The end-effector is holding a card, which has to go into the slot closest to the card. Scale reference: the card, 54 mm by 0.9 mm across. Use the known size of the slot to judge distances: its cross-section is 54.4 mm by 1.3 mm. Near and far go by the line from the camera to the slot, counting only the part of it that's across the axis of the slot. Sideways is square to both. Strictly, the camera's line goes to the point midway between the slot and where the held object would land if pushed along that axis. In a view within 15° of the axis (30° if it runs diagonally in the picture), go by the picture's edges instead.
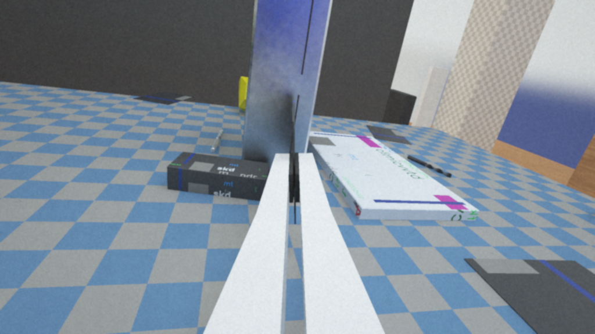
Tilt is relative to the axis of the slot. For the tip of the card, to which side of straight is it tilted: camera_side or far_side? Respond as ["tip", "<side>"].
["tip", "far_side"]

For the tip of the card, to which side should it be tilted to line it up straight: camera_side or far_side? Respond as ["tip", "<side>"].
["tip", "camera_side"]

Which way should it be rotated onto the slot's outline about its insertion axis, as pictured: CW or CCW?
CW

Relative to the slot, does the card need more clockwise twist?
Yes.

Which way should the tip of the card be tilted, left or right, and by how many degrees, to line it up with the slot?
Left, 5 degrees

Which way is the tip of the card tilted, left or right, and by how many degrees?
Right, 5 degrees
